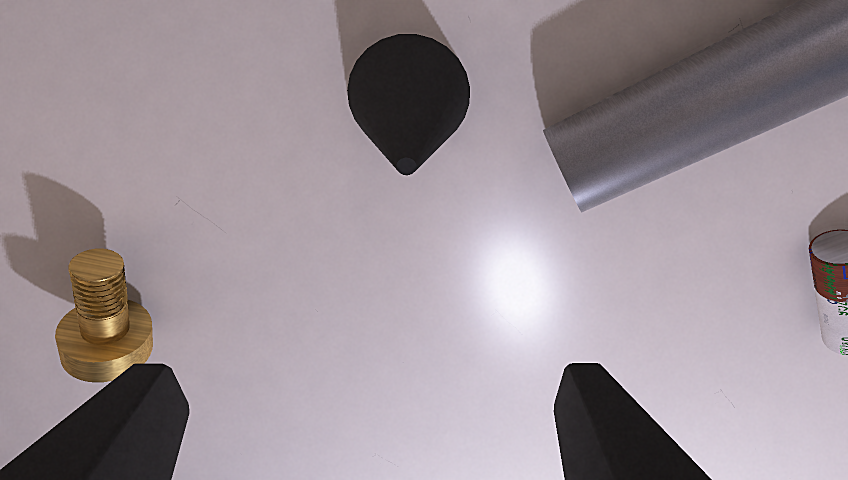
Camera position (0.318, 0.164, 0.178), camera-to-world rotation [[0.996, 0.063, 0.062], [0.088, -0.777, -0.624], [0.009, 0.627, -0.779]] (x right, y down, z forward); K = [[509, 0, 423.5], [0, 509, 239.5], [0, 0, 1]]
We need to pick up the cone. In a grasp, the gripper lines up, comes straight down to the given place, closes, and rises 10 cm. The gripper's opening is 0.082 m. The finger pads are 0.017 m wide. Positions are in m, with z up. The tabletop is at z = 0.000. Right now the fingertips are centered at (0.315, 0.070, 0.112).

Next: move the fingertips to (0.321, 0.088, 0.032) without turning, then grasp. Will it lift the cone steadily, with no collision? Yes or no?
Yes

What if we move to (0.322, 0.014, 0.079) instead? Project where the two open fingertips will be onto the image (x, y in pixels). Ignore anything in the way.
(273, 403) and (517, 402)

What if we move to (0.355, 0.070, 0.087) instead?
(375, 312) and (689, 312)

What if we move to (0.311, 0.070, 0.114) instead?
(155, 394) and (541, 393)

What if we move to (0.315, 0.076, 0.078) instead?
(222, 262) and (537, 262)

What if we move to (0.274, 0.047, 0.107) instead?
(32, 417) and (368, 416)

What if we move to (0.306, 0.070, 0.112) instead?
(136, 384) and (517, 384)

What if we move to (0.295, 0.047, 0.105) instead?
(130, 413) and (454, 412)
